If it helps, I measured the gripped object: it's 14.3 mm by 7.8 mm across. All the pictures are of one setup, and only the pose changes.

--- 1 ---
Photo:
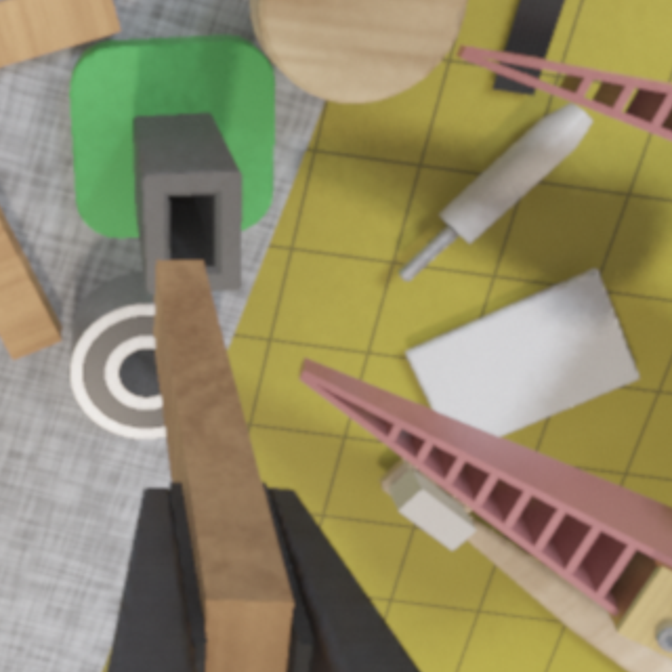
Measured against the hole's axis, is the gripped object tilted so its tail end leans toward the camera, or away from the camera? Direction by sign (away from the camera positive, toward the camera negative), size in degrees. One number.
1
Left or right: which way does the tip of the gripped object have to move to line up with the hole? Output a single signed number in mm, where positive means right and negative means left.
5.4
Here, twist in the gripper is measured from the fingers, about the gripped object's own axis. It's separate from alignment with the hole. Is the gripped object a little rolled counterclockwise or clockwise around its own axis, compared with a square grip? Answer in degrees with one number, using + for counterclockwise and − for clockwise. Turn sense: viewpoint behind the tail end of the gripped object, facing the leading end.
0

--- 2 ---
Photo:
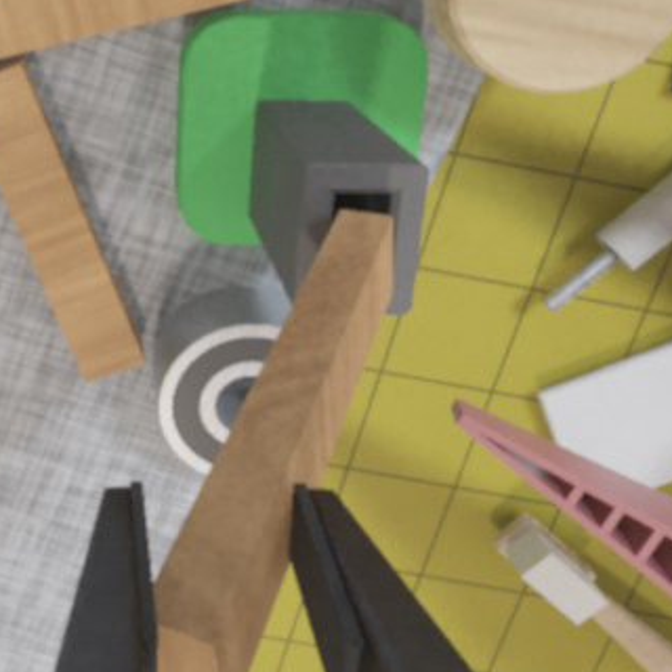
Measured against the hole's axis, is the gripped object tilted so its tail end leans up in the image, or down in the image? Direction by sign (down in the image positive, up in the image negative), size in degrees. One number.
15
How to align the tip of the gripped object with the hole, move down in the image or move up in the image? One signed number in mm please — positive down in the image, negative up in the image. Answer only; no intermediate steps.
0.0
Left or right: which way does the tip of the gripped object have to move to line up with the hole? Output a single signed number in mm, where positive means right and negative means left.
0.0
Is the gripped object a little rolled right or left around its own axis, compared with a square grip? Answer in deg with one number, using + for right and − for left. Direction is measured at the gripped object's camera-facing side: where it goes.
-11

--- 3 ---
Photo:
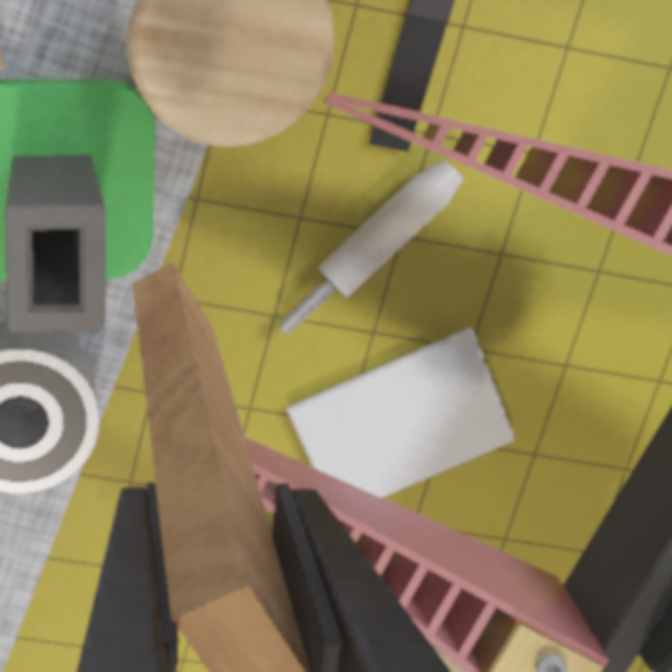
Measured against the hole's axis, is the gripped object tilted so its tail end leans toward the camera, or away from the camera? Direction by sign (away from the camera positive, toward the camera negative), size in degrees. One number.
3
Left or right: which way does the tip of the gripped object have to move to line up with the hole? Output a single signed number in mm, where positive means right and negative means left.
-19.2
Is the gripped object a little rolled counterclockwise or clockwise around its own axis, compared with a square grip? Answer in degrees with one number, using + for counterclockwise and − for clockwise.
31

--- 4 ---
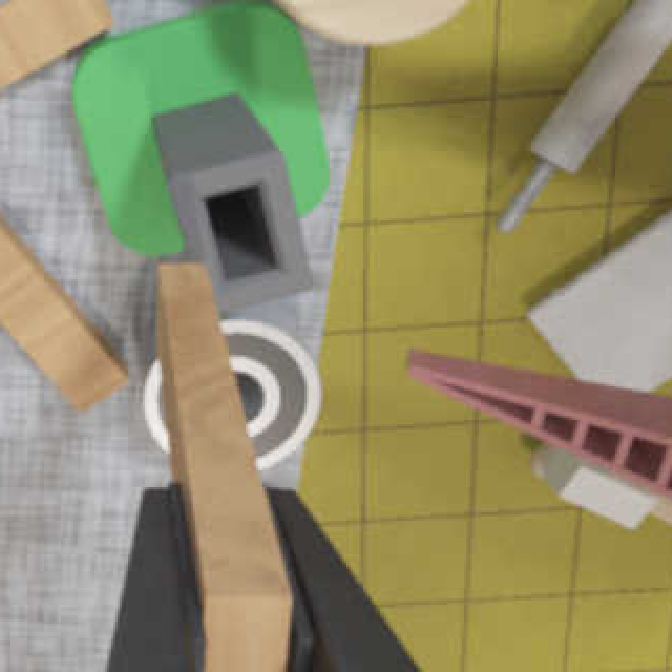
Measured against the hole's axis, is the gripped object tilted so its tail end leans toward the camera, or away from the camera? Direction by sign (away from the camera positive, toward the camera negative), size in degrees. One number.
1
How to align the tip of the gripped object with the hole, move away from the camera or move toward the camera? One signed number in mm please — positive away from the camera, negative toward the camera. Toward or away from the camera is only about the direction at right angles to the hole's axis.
-8.0
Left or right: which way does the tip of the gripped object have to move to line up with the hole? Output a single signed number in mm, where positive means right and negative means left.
13.2
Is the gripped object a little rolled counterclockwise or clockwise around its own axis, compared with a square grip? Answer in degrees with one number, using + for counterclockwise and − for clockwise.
0

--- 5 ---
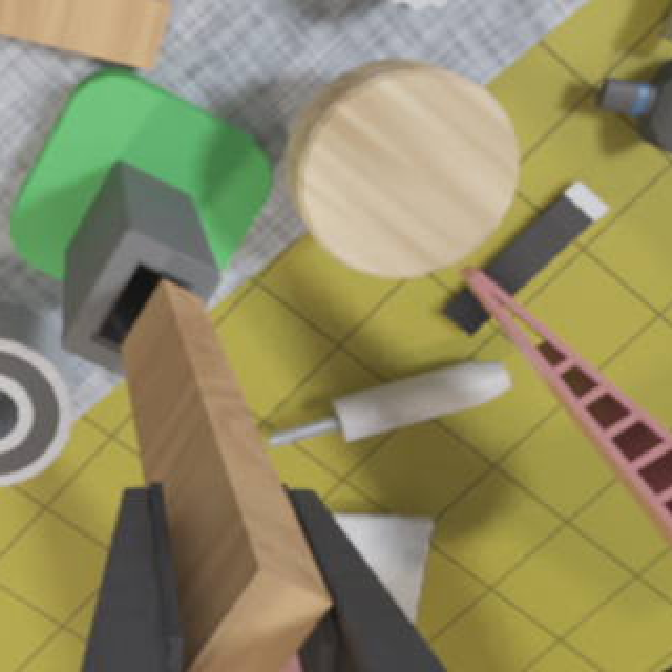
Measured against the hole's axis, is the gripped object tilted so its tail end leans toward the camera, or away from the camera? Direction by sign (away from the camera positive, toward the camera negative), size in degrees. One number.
-2
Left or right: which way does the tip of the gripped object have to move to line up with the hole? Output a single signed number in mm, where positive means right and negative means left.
-3.2
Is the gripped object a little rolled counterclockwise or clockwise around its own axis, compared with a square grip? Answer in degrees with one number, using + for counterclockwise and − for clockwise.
-29

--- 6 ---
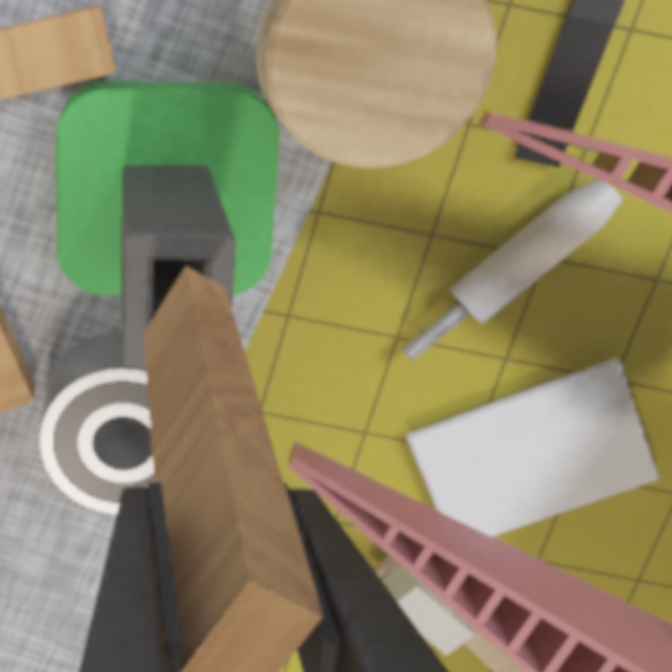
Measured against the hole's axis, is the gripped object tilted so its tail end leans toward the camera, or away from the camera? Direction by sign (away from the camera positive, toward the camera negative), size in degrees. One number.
0
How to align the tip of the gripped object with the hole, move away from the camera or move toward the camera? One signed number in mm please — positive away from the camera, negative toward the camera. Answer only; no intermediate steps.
1.7
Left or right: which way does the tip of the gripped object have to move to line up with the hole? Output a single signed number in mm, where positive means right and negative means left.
-0.8
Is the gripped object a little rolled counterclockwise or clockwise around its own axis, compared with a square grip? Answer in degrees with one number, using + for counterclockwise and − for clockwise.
-28

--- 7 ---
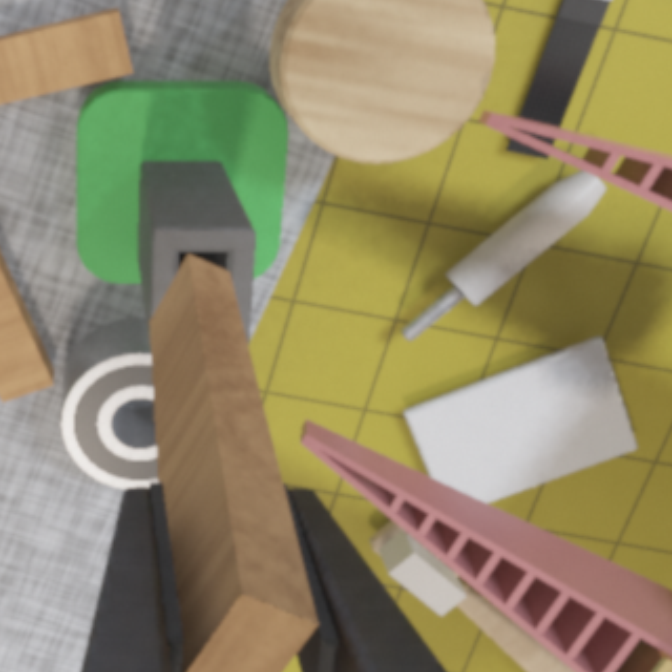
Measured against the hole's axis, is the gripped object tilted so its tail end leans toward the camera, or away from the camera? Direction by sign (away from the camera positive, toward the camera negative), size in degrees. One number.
1
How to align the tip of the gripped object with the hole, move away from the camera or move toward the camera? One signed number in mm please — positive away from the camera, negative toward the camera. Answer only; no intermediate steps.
8.6
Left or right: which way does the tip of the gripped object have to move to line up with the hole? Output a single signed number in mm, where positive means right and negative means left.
2.5
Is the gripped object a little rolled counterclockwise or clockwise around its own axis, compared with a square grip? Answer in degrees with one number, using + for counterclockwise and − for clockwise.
-25

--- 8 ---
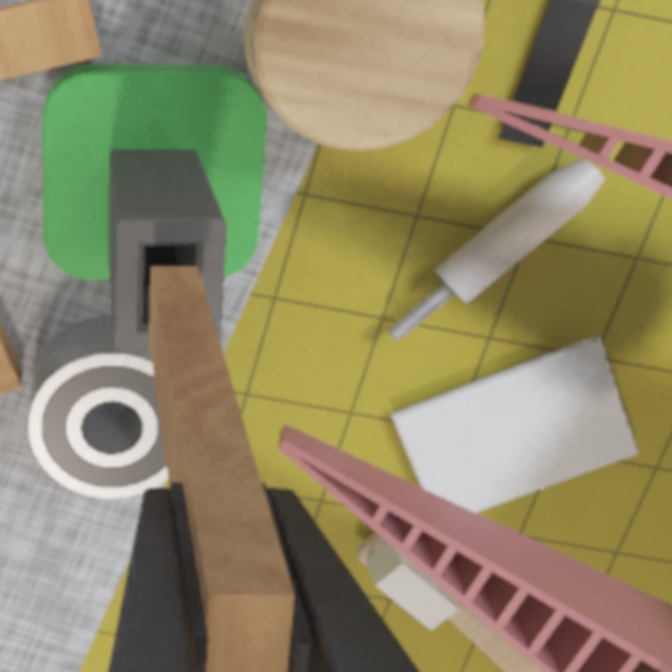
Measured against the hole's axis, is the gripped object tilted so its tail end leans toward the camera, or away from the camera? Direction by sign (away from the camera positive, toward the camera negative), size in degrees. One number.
0
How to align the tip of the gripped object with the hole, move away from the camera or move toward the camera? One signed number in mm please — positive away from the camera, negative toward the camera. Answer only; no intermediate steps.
0.0
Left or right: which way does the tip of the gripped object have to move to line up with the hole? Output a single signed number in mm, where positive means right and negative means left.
0.0
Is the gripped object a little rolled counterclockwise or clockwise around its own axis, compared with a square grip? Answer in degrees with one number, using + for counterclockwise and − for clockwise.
0
